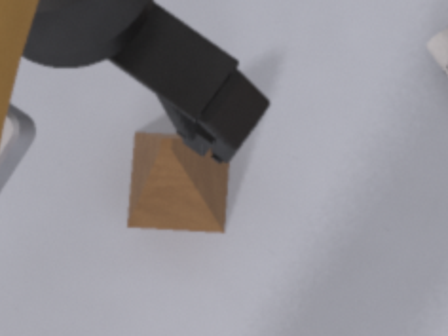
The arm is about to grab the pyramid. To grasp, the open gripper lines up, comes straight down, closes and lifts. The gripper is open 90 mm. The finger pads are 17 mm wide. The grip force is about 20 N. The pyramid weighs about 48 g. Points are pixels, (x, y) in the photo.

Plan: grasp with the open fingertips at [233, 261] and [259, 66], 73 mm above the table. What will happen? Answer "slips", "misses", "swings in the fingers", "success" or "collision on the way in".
misses
